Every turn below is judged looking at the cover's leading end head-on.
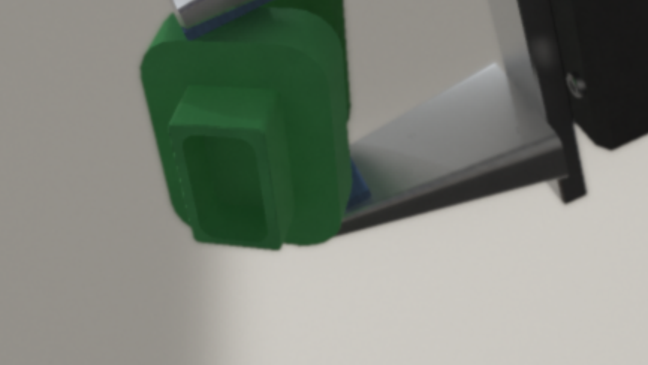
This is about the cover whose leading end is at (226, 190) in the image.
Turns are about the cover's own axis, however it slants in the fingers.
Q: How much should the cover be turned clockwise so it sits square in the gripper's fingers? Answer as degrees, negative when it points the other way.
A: -12.3
